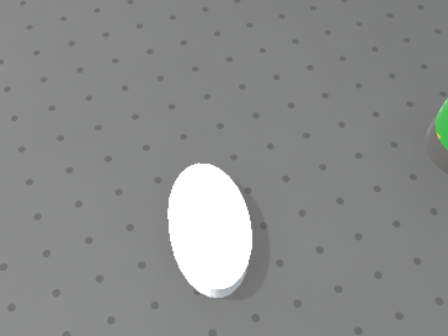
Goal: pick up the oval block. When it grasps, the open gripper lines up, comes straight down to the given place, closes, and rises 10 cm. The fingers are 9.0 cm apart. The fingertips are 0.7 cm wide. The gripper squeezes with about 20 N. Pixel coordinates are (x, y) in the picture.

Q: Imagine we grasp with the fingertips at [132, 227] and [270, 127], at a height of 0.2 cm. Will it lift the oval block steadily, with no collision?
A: No.
